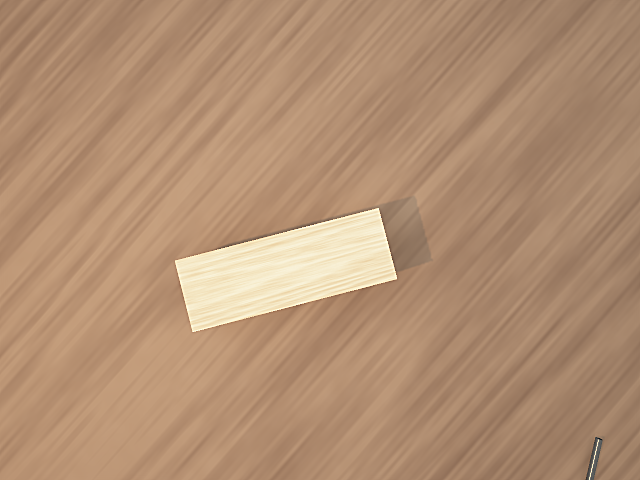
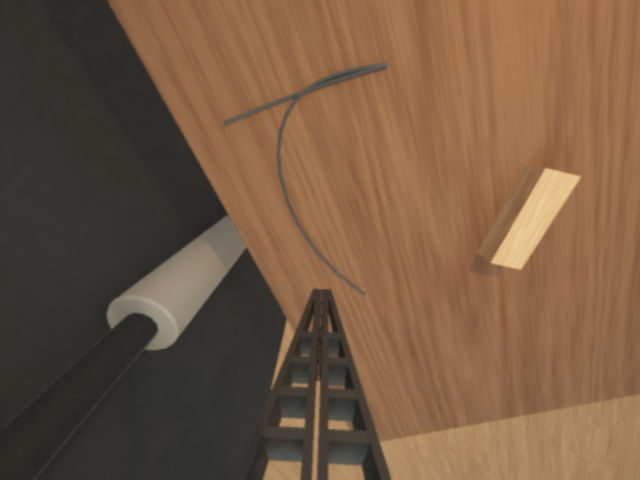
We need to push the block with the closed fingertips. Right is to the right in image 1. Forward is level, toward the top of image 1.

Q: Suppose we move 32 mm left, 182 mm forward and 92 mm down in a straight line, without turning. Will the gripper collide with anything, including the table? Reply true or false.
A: false
